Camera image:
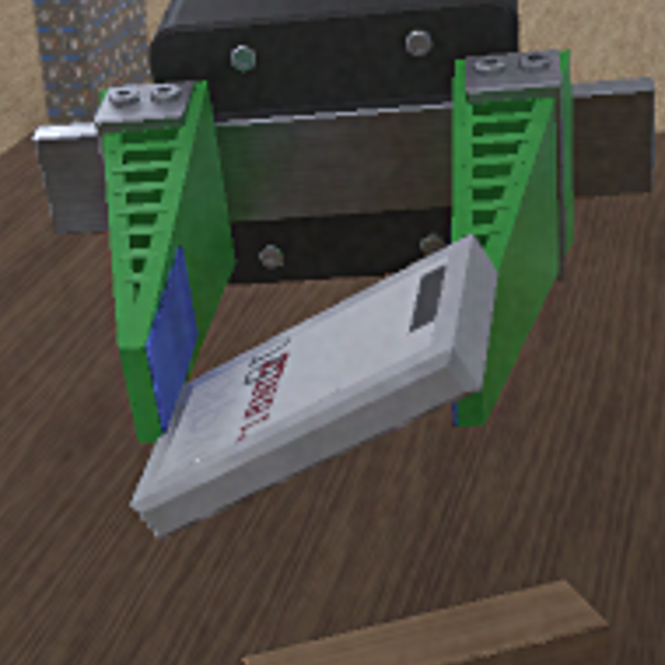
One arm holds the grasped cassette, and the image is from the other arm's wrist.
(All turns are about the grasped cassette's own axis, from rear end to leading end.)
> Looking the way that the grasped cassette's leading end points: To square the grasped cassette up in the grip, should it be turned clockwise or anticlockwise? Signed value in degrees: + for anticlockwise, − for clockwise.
+28
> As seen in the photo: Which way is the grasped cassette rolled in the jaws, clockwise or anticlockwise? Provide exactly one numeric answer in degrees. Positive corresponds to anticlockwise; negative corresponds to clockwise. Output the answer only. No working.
+28
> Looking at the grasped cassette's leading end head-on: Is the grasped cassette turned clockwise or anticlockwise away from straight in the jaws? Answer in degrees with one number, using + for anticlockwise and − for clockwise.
+28
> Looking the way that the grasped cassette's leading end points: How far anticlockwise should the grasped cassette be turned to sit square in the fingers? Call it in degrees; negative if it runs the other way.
+28
